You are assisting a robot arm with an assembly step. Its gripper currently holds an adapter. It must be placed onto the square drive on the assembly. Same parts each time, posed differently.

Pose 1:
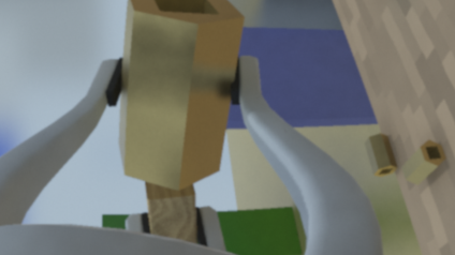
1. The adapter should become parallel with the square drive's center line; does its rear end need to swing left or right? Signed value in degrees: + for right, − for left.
-7

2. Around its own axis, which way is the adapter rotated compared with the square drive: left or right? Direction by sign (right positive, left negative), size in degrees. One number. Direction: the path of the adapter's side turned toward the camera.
4

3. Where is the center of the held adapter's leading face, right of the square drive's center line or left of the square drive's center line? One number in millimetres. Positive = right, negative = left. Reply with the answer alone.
0

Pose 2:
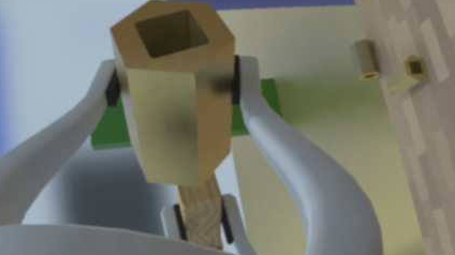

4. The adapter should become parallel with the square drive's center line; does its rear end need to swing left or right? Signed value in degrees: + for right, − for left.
1

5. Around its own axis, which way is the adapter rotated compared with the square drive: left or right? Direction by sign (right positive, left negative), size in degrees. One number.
10

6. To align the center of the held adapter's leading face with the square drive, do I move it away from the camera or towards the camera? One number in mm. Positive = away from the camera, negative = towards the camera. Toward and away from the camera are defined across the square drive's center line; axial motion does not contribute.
3

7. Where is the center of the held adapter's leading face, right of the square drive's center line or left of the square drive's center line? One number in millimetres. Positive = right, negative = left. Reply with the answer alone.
-4

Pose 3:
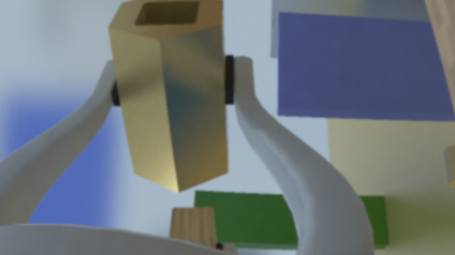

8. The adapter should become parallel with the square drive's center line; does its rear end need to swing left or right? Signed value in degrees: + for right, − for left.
0

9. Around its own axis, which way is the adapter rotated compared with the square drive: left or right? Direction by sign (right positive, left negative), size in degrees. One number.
0

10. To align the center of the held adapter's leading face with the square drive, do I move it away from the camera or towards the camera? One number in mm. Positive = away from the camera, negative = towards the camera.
0

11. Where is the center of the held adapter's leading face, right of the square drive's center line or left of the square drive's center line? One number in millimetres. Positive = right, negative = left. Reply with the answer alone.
0

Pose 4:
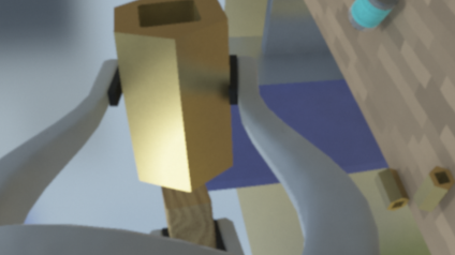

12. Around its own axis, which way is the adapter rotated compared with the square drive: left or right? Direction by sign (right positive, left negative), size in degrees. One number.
-2

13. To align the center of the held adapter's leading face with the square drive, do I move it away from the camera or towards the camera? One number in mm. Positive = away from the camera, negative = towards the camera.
3

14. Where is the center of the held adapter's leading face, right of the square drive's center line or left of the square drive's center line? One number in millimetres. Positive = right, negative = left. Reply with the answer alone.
0

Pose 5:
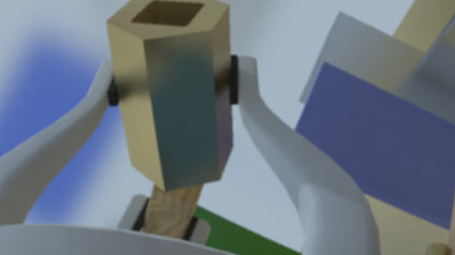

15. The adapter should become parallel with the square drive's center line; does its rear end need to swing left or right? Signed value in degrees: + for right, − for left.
18

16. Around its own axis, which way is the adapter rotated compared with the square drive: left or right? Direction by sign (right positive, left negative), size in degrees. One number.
0

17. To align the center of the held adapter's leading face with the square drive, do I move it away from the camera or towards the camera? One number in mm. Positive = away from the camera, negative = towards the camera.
6

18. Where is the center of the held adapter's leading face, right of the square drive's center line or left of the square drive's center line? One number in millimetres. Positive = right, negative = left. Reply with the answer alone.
-1

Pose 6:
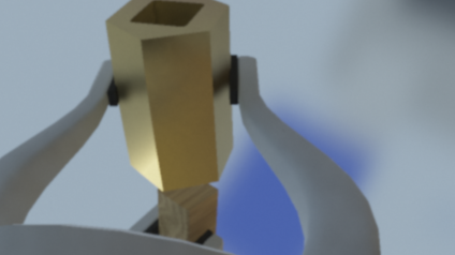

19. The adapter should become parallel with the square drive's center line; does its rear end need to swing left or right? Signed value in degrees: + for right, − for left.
6

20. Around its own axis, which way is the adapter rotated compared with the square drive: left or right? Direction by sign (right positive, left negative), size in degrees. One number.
25

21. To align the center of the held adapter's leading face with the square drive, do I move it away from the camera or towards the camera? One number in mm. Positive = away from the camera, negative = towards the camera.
2

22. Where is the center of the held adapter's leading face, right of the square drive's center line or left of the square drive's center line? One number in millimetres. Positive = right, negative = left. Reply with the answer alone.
-2
